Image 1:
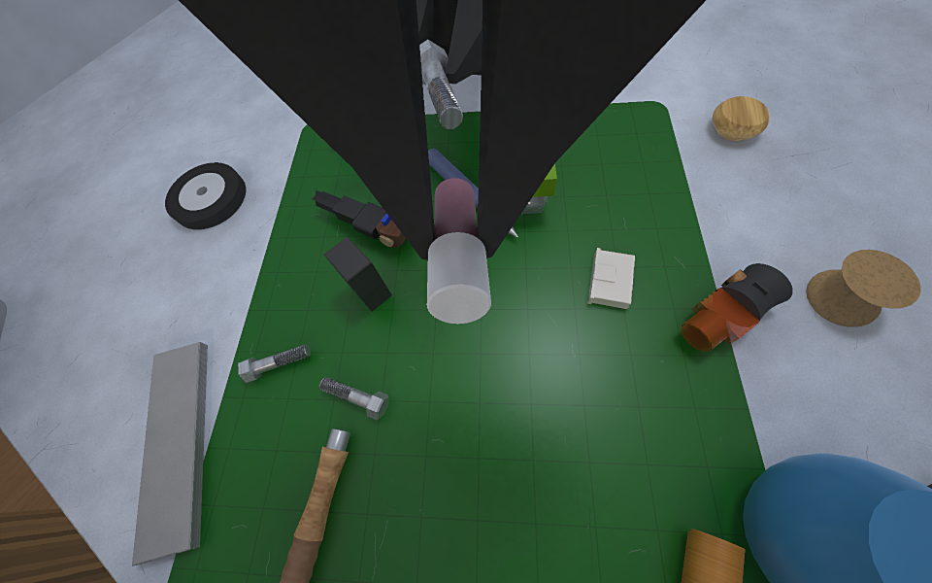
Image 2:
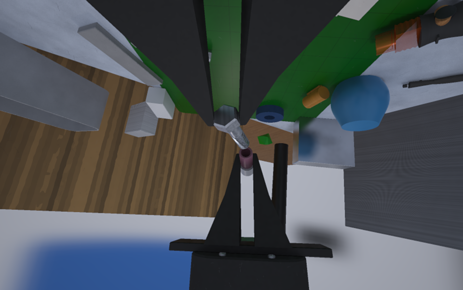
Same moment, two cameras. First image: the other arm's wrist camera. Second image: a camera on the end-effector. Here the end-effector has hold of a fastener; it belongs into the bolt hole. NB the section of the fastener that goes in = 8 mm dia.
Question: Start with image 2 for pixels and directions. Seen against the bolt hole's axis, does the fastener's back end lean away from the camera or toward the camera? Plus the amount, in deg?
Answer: toward, 5°

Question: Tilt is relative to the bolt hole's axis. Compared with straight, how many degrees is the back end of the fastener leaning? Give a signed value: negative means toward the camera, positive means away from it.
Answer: -5°

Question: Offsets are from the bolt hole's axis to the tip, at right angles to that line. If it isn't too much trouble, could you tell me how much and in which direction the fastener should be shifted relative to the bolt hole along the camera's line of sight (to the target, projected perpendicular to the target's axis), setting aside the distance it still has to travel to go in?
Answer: 7 mm away from the camera

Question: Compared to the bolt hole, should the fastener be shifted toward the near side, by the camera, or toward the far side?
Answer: Toward the far side, 7 mm.

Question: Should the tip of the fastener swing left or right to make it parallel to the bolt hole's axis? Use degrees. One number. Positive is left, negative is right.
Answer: 12
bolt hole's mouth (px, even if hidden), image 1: [454, 194]
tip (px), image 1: [451, 118]
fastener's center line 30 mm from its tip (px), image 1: [432, 72]
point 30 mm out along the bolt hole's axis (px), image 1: [452, 139]
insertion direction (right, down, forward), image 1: [0.04, 0.78, -0.63]
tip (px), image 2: [244, 143]
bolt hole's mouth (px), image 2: [245, 152]
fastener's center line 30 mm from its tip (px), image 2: [230, 123]
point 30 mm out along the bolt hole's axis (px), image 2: [243, 134]
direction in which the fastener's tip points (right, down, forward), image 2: [0.32, 0.36, 0.88]
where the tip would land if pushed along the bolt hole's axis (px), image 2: [245, 160]
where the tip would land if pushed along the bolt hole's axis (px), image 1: [453, 171]
